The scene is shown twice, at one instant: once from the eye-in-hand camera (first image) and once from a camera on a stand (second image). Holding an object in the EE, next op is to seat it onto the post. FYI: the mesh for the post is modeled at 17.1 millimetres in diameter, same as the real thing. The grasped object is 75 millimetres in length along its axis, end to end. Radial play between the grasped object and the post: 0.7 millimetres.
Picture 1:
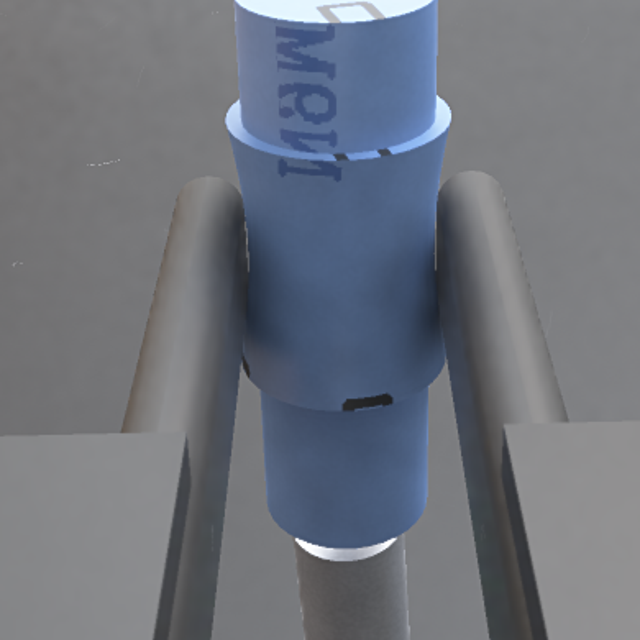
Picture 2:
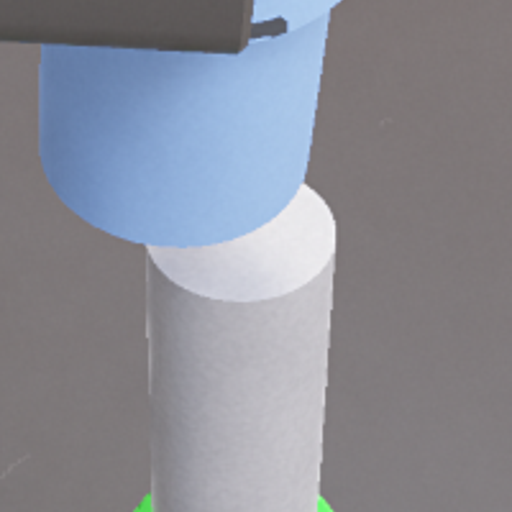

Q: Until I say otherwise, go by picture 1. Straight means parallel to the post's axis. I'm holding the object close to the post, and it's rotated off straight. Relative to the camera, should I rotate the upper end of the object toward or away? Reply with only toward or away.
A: toward
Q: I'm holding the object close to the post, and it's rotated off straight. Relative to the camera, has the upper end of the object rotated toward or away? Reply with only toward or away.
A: away
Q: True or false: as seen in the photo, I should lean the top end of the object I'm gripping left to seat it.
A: True
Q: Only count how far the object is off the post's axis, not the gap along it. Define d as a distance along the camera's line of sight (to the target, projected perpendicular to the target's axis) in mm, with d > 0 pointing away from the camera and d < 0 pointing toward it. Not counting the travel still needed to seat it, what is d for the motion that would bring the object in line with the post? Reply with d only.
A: 5.9
